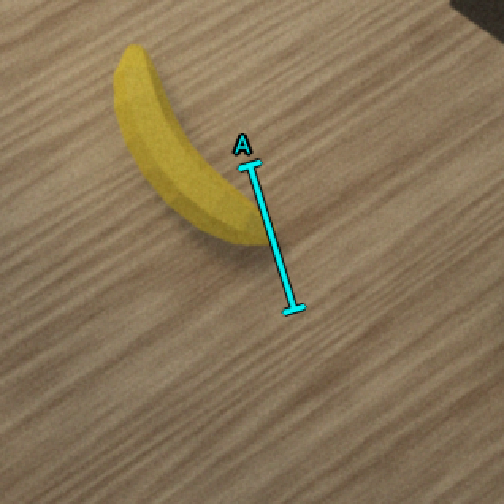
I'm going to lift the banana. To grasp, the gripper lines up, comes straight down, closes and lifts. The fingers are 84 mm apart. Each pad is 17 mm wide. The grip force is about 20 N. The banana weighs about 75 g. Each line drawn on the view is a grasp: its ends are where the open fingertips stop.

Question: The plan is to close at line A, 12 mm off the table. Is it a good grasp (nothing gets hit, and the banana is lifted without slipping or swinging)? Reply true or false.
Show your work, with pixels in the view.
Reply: Open fingertips: [249, 165] and [294, 309]
Way in: clear.
The fingers overlap it by 10 mm from their tips.
They meet a corner or a slope.
That's too steep for friction to hold.
Answer: false
